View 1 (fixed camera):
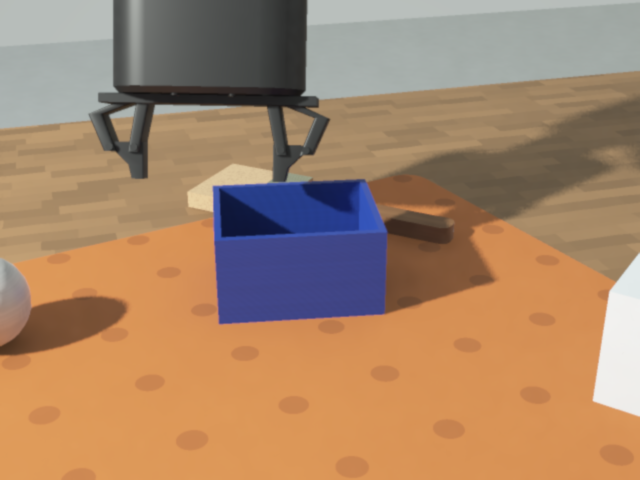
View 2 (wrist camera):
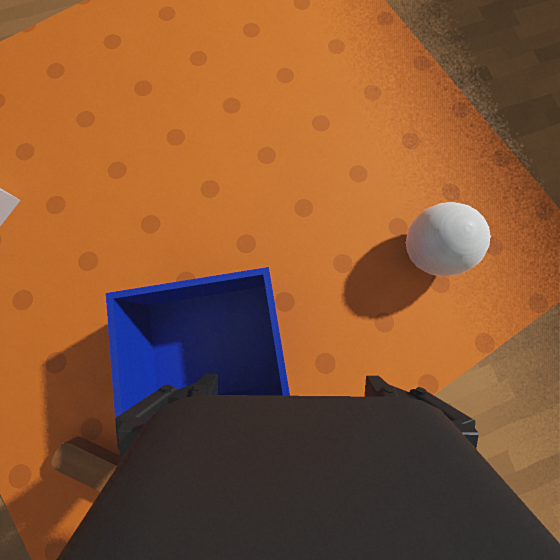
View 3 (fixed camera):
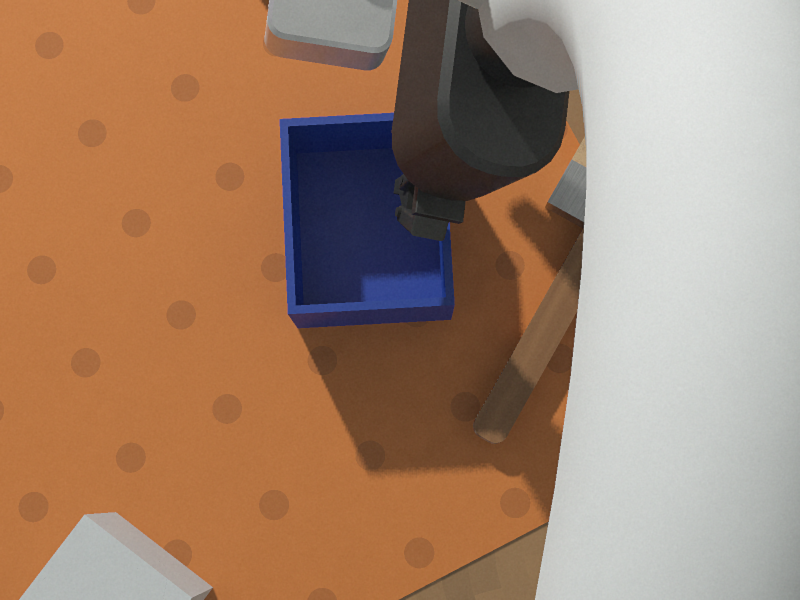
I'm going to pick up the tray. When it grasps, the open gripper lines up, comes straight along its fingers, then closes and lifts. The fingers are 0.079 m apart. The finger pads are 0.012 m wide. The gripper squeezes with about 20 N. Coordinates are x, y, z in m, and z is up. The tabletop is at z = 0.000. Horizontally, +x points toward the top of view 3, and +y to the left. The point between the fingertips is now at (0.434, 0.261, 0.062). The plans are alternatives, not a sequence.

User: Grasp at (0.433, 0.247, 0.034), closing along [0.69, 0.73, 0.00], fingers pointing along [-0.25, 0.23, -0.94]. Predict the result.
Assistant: It slips out as the fingers close.

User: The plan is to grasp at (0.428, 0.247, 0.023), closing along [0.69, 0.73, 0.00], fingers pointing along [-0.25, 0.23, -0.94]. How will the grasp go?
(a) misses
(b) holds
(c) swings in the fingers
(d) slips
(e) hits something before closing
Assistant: d

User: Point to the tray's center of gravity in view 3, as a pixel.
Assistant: (368, 224)
